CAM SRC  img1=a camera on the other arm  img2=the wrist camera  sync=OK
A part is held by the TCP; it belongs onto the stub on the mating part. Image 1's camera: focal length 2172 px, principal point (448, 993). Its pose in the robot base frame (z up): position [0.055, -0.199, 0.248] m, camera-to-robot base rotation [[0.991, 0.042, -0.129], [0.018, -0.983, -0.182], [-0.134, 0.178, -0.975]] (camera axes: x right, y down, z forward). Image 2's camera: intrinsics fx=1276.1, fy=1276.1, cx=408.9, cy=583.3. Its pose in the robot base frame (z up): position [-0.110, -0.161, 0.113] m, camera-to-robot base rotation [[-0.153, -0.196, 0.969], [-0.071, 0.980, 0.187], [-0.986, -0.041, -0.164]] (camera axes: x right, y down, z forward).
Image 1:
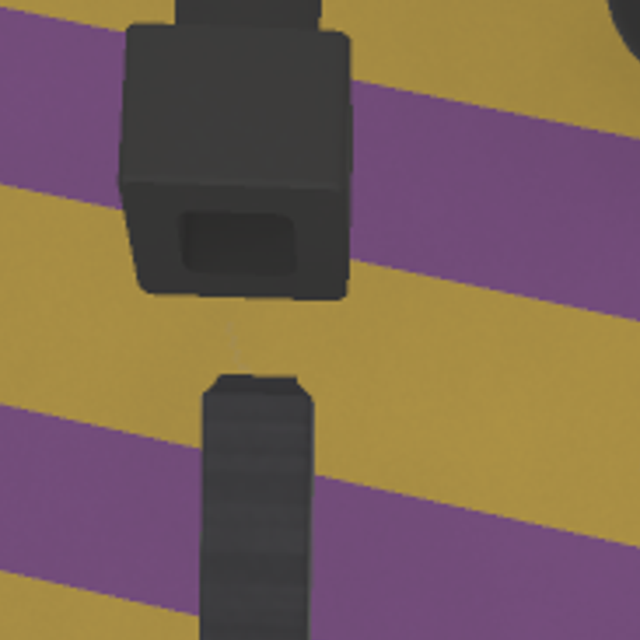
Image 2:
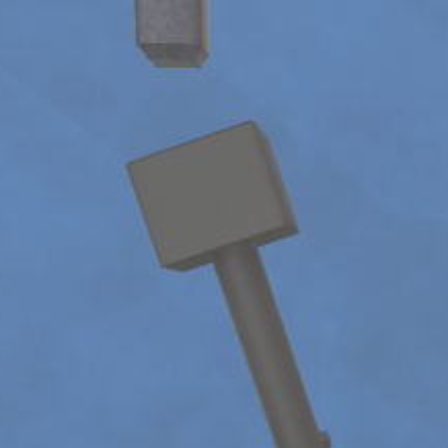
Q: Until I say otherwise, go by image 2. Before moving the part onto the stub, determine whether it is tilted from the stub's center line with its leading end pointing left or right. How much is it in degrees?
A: Left, 18.1°

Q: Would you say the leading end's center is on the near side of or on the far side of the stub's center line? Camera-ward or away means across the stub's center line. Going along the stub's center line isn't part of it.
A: Near side

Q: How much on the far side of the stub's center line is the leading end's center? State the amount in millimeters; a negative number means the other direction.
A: -2.0

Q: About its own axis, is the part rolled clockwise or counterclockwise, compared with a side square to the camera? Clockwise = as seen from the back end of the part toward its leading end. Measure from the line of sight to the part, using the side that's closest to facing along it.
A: Counterclockwise
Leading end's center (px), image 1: (237, 244)
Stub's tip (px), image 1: (260, 380)
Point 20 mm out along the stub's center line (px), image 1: (265, 27)
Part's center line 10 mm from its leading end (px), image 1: (244, 94)
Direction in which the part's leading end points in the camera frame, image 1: [-0.02, 0.98, -0.20]
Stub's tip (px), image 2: (173, 64)
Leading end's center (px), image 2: (199, 150)
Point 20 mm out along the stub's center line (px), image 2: (179, 271)
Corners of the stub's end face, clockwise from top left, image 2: (146, 59), (192, 59), (200, 68), (155, 68)
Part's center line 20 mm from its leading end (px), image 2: (265, 345)
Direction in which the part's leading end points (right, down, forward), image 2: [-0.31, -0.93, -0.19]
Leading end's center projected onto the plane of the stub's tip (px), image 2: (197, 61)
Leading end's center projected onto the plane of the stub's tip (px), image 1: (235, 386)

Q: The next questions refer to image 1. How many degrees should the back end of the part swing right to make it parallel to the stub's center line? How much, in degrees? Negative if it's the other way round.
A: -1.5

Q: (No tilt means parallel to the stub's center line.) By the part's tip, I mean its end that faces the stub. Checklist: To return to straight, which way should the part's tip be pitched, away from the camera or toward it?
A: The tip should be pitched 18.3° away from the camera.
